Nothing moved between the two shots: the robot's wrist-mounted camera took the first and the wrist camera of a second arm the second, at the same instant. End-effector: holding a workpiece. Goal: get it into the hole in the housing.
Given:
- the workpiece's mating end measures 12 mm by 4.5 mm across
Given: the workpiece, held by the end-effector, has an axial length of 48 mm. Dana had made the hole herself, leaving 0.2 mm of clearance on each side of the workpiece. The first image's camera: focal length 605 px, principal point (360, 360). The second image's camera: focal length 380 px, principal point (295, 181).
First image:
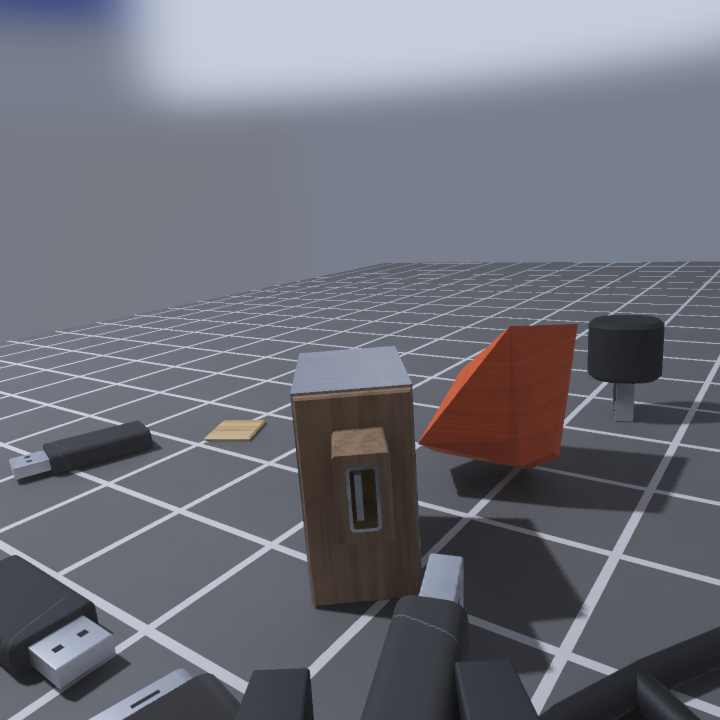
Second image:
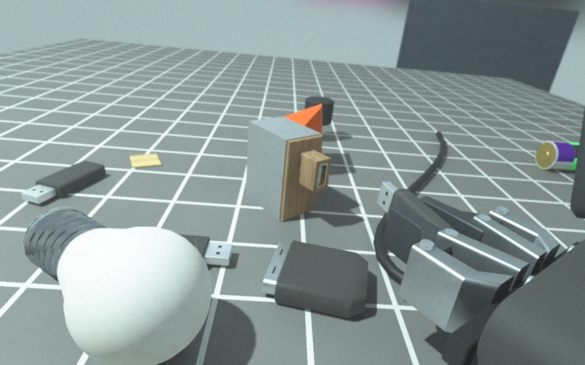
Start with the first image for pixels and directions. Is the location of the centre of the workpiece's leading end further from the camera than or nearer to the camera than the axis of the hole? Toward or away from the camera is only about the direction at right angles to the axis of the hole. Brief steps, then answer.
The first image: tip at (447, 591), hole at (364, 499)
The second image: tip at (382, 191), hole at (322, 175)
Let g be the gap along the axis, d the offset away from the first image's camera, and s the offset to the right in the first image
s ≈ 10.1 mm
In the first image it looks 13.3 mm out along the axis: 0.46 g + 0.89 d - 0.08 s = 13.3
In the second image it looks 30.5 mm out along the axis: 0.78 g + 0.4 d + 0.49 s = 30.5
Solving: g = 33.5 mm, d = -1.5 mm
Answer: nearer
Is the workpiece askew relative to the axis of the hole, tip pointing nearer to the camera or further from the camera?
nearer
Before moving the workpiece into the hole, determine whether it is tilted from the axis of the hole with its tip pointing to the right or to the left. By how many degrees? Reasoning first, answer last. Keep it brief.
Tip at (447, 591)
20 mm back along its center line: (421, 715)
If it were straight, that would be at (482, 708)
The difference has a component of 60.5 px to the left
At about 9.47 px/mm, that's 60.5 / 9.47 = 6.4 mm
Its tail end leans asin(6.4 / 20) = 19° that way, so its tip points to the right
Answer: 19° right
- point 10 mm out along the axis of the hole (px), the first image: (366, 526)
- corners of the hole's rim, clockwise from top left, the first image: (348, 470), (374, 468), (378, 527), (353, 529)
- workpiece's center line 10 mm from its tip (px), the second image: (394, 202)
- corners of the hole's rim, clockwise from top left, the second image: (320, 165), (326, 164), (324, 184), (317, 186)
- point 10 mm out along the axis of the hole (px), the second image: (335, 182)
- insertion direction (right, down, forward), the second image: [-0.63, -0.39, 0.67]
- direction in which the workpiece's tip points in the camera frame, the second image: [-0.35, -0.49, 0.80]
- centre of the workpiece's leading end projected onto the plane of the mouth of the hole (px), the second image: (335, 167)
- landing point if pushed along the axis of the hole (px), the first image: (414, 482)
